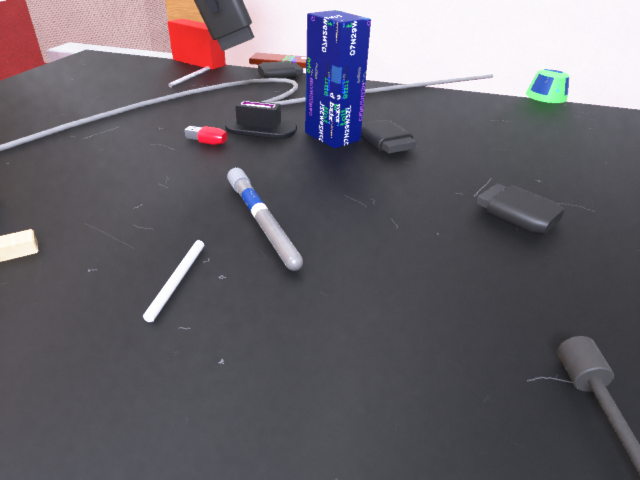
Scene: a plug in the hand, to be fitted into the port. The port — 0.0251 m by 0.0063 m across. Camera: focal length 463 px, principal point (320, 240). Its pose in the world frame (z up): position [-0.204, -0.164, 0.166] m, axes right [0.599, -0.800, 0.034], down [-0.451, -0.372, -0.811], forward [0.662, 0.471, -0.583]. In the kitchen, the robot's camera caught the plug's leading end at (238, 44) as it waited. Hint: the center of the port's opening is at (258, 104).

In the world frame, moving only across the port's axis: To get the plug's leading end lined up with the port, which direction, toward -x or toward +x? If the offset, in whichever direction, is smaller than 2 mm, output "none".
+x
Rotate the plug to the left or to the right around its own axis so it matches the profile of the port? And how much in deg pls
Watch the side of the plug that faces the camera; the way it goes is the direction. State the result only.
0 degrees
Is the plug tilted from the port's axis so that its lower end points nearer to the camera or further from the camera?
Nearer
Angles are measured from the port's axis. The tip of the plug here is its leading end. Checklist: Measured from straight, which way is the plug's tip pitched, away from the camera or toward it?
The tip is pitched 6° toward the camera.
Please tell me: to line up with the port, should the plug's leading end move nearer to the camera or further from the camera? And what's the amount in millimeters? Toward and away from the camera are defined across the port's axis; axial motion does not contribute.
Can't tell exactly from this view: somewhere between 8 mm further and 18 mm further. I'd look again from closer, or from another side.
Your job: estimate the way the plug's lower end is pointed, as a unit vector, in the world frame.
[0.20, -0.35, -0.92]
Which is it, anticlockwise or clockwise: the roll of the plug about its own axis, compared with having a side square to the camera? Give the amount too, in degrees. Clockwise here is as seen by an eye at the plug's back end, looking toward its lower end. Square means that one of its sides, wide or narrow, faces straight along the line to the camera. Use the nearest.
Clockwise, 24 degrees
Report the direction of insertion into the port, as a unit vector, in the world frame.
[0.00, 0.00, -1.00]
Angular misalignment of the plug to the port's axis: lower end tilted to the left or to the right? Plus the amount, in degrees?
Right, 23 degrees
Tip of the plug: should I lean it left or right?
Left.
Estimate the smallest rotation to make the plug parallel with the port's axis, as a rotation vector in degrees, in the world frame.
[21, 12, 0]
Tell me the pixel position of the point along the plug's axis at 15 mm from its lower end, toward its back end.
(228, 22)
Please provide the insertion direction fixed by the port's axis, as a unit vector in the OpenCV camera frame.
[-0.03, 0.81, 0.58]
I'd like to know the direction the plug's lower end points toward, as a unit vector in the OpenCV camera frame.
[0.37, 0.78, 0.50]
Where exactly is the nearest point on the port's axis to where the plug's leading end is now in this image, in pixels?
(255, 39)
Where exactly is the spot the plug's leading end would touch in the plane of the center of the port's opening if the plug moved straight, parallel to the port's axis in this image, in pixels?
(242, 111)
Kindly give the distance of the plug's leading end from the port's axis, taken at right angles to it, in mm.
19 mm
